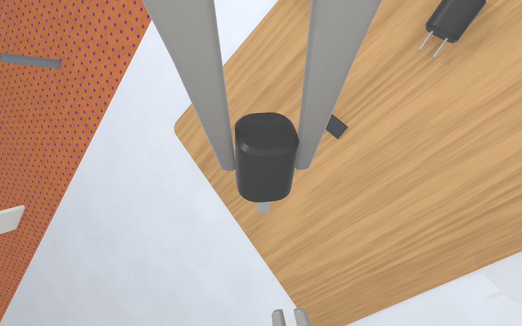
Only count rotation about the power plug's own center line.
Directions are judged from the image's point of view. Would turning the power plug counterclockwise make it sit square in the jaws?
No
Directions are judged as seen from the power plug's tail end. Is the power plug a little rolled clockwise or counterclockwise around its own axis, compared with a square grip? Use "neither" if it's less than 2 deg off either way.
Counterclockwise
